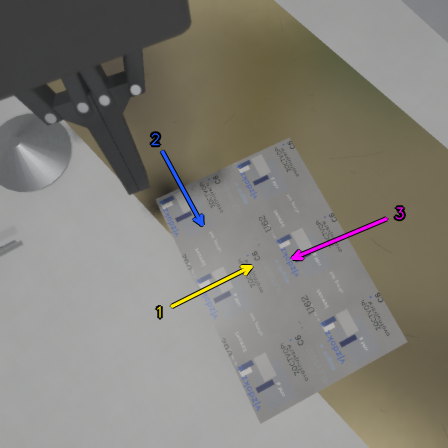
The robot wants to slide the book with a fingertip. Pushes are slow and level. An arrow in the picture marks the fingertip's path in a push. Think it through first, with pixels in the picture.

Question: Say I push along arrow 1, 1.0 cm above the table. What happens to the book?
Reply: Center of mass: (274, 268)
Path: (172, 306) to (250, 266)
Looking along the push, its line passes 1.0 cm left of the center of mass.
Pushing on the left turns it clockwise.
Answer: It slides, and turns clockwise by about 10° (seen from above).
